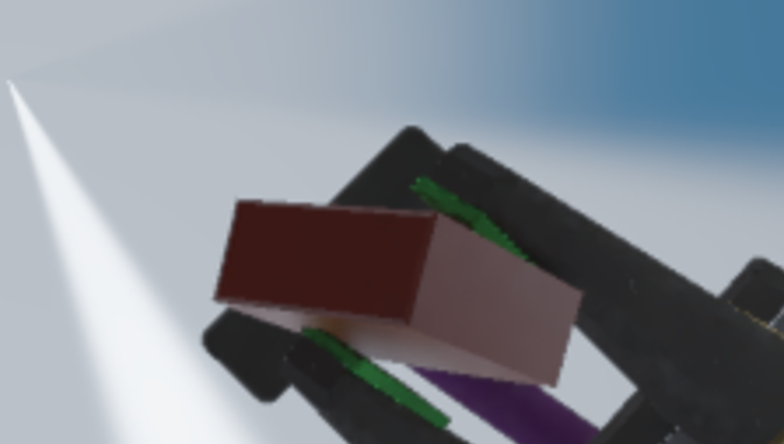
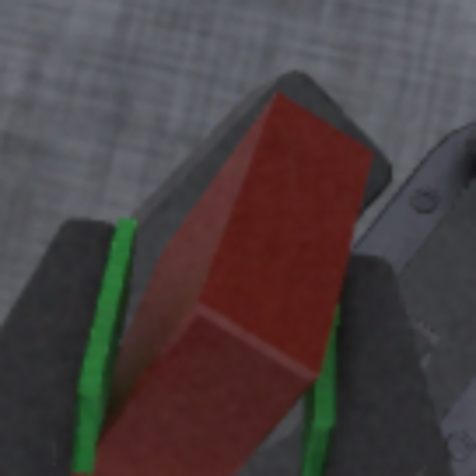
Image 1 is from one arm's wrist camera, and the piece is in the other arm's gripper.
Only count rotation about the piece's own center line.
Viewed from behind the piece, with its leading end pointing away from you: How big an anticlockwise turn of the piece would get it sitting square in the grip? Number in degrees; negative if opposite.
25
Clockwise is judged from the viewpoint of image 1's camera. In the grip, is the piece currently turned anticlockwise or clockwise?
anticlockwise
